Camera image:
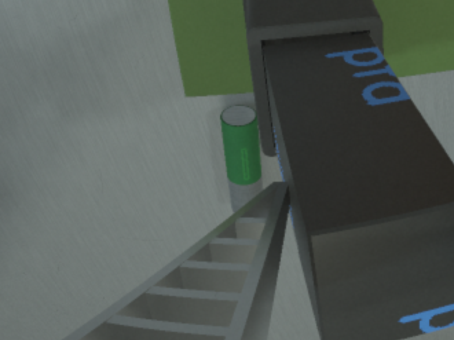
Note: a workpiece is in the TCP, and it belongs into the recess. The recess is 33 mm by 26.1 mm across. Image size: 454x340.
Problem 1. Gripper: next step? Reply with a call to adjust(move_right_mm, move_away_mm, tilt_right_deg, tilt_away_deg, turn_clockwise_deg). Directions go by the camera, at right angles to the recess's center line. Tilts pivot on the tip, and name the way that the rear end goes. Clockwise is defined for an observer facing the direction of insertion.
adjust(0.0, 0.1, -5, 3, 0)
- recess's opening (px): (319, 92)
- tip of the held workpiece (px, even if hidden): (320, 97)
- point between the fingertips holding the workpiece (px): (365, 189)
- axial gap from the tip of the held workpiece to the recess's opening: 2.1 mm
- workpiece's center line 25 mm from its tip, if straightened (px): (333, 162)
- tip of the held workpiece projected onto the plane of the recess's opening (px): (319, 92)
